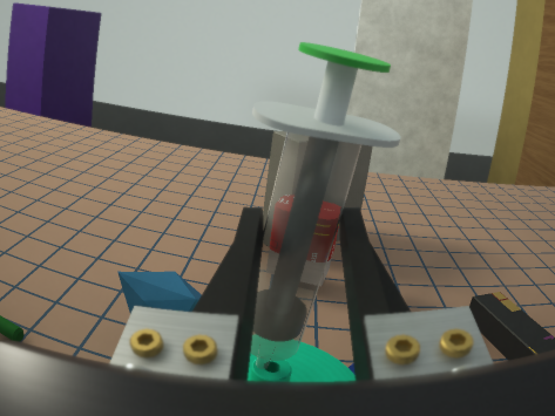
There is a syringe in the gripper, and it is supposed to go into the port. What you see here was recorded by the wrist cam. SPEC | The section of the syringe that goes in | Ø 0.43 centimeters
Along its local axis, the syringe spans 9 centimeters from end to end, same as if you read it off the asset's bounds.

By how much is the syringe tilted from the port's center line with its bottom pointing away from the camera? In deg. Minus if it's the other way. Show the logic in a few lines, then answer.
If it were straight, the syringe would be seen about 47° from end-on
It's seen about 44° from end-on
Its top leans 47 - 44 = 3° toward the camera, so its bottom points away from the camera
=> +3
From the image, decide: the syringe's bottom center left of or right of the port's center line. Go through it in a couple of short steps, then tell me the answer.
Bottom at [261, 365], port at [271, 366]
Gap along the axis ≈ 0.3 mm
Pushed straight in, it lands at [261, 365]
Its miss has a component of 10.2 px left
Scale that way ≈ 3.52 px/mm
Offset = 10.2 / 3.52 = 2.9 mm
=> left
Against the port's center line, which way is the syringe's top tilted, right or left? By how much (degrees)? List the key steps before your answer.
Bottom at [261, 365]
50 mm back along its center line: [302, 222]
If it were straight, that would be at [283, 213]
The difference has a component of 19.8 px right
At about 4.24 px/mm, that's 19.8 / 4.24 = 4.7 mm
Its top leans asin(4.7 / 50) = 5° that way, so its bottom points left
=> right, 5°
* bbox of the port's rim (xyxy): [263, 361, 280, 372]
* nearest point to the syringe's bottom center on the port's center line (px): [272, 366]
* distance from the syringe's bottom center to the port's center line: 2.9 mm
